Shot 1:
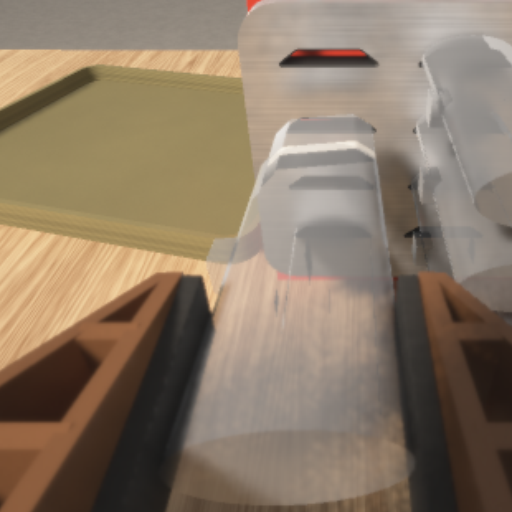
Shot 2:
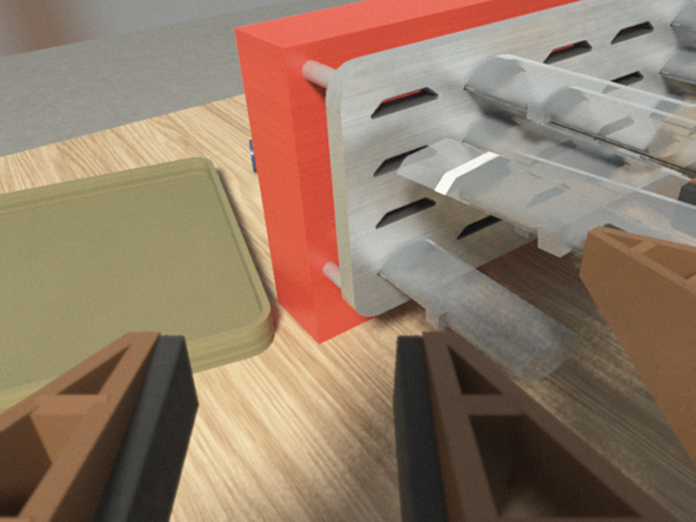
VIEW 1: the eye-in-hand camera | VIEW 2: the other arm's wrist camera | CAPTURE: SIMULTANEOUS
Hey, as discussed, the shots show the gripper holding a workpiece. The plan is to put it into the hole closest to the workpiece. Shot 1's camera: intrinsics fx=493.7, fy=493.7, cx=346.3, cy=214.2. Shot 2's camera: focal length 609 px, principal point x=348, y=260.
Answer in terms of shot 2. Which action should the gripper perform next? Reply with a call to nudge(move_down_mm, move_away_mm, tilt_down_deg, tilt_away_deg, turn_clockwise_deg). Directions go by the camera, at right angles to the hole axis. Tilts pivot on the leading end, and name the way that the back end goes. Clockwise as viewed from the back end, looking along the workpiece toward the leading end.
nudge(3.6, 4.0, 4, 3, 5)
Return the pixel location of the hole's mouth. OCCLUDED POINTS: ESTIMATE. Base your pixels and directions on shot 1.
x=330, y=125
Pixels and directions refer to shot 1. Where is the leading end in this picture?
x=323, y=122
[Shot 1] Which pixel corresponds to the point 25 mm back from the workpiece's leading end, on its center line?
x=317, y=177
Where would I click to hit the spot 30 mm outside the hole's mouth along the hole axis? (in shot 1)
x=325, y=199
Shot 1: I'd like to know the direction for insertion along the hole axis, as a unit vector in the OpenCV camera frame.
[0.00, -0.59, 0.81]
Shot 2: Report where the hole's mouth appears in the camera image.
x=406, y=158
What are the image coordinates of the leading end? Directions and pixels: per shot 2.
x=426, y=152
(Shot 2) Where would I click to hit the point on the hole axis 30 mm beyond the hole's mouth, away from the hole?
x=488, y=202
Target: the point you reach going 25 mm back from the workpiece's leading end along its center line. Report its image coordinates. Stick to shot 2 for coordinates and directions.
x=502, y=180
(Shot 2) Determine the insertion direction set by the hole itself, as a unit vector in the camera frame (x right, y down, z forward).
[-0.55, -0.44, 0.71]
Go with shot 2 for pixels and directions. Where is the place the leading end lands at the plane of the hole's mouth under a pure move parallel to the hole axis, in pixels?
x=402, y=141
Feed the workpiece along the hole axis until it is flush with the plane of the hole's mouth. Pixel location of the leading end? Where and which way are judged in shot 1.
x=324, y=104
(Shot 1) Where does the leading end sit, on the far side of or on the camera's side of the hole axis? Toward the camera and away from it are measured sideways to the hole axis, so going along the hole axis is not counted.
camera's side
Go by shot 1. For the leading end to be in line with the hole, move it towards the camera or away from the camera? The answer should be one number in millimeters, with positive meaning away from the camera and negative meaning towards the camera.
5
